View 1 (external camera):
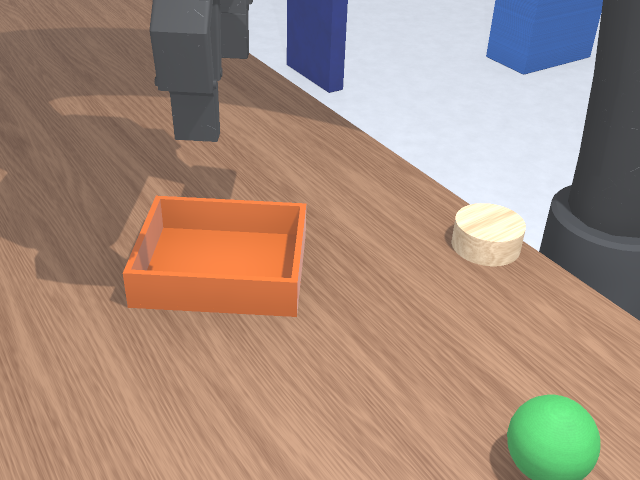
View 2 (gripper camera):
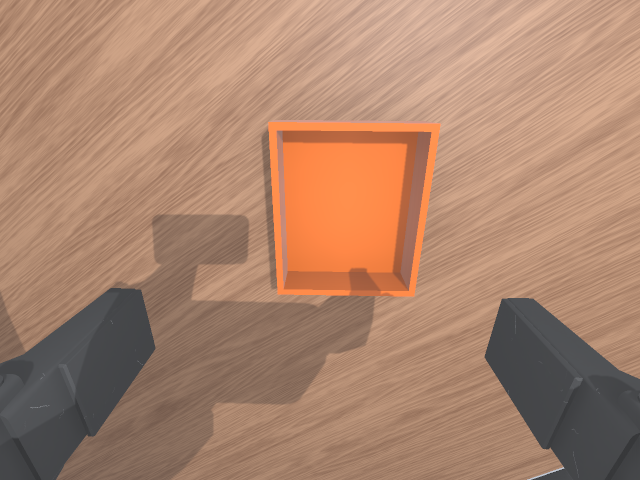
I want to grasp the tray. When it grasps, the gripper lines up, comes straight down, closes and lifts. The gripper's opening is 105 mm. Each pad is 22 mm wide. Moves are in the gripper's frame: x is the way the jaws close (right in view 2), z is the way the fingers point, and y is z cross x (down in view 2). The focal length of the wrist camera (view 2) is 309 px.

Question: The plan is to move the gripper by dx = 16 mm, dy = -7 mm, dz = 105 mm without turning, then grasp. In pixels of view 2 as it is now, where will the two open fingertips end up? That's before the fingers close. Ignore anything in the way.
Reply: [262, 202] and [435, 206]

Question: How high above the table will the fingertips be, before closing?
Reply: 14 mm

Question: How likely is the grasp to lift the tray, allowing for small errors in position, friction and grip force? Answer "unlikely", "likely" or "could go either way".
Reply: likely

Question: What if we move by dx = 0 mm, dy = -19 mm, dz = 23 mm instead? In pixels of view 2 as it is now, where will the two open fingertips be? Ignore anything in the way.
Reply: [172, 234] and [472, 241]

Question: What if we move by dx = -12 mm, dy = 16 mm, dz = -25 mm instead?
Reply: [65, 430] and [479, 442]

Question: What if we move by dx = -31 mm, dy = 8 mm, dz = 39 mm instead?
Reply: [128, 276] and [371, 282]

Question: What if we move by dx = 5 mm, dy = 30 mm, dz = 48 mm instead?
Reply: [223, 308] and [438, 313]

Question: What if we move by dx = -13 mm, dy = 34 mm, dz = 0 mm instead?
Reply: [132, 398] and [431, 406]

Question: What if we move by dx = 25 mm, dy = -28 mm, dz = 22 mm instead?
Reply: [240, 212] and [553, 219]

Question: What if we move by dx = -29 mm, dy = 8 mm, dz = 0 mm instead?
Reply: [62, 337] and [392, 346]
